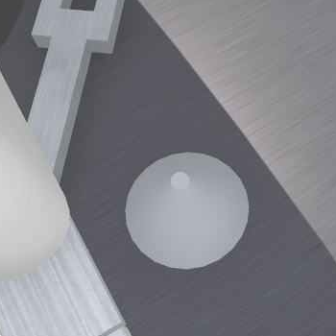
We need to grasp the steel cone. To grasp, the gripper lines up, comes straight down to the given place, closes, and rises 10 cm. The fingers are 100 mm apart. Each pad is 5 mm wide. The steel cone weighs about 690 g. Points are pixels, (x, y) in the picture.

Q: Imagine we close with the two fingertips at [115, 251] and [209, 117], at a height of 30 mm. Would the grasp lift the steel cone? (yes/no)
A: no
